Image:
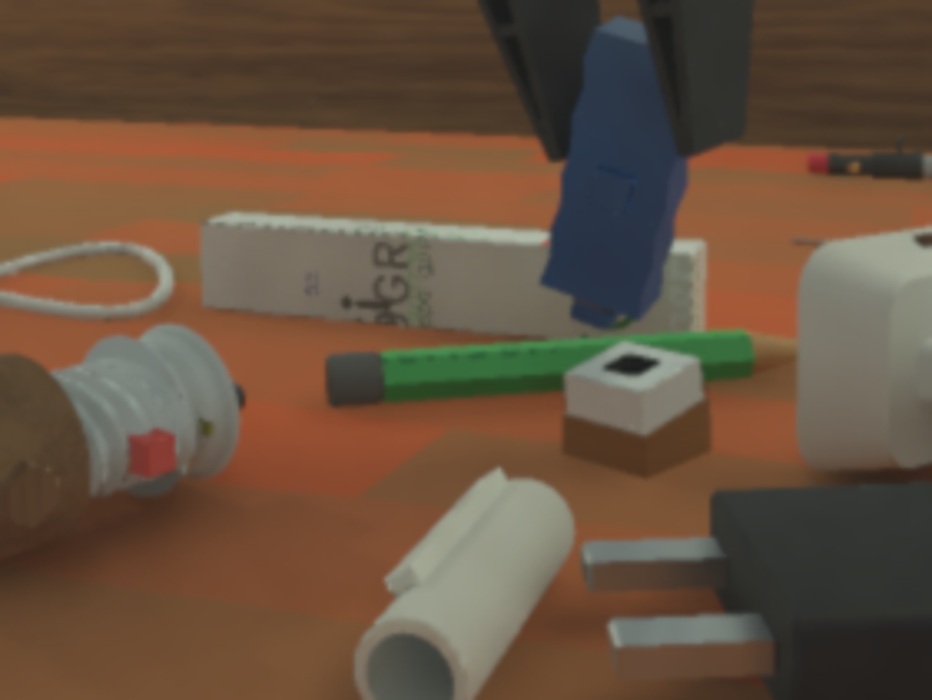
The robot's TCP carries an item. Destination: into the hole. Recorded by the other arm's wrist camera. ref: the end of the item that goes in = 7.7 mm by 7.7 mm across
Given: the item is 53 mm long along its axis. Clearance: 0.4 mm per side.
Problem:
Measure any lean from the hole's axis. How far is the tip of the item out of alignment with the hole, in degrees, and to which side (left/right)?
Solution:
16 degrees, left
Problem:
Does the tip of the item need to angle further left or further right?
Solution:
Further right
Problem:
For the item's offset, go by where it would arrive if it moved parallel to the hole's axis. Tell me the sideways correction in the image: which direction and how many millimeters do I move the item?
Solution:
Right, 5.6 mm
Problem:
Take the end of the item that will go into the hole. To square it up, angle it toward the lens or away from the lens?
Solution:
Toward the lens
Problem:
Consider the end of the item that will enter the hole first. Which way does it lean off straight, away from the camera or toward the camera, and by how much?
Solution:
Away from the camera, 8°
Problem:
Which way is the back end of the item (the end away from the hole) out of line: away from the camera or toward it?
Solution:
Toward it
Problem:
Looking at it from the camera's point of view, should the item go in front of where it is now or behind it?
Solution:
front
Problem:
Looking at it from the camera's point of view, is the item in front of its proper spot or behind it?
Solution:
behind
